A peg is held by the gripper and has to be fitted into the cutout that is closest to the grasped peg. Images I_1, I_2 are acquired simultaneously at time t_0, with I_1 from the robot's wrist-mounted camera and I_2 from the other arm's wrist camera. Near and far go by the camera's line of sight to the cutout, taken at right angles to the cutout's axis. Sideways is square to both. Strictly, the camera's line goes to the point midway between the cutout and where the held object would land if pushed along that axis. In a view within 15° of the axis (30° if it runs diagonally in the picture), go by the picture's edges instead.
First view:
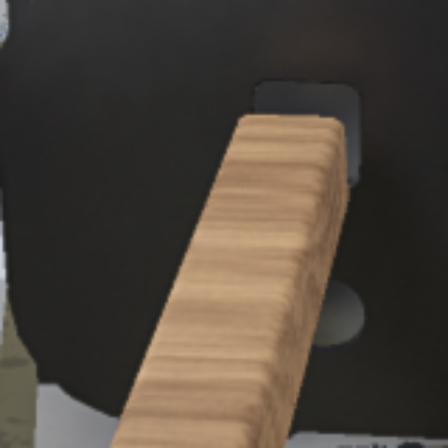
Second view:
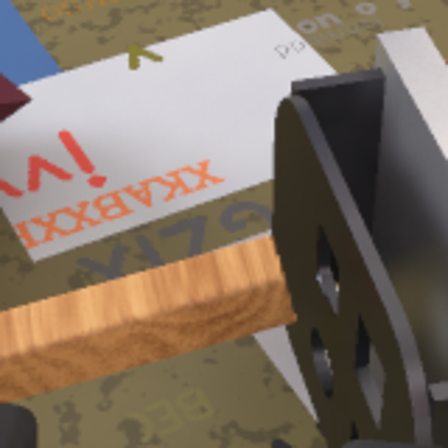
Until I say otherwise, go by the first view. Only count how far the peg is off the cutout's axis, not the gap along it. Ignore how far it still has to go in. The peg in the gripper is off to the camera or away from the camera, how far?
Away from the camera, 0.7 mm.
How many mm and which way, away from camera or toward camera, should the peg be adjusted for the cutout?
0.7 mm toward the camera.
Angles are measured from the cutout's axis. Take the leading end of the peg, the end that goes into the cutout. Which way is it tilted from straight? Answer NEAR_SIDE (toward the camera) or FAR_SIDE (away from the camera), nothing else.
NEAR_SIDE
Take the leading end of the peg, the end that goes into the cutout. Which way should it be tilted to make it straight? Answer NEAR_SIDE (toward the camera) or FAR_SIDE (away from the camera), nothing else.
FAR_SIDE
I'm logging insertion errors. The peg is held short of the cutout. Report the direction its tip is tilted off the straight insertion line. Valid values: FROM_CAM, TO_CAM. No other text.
TO_CAM
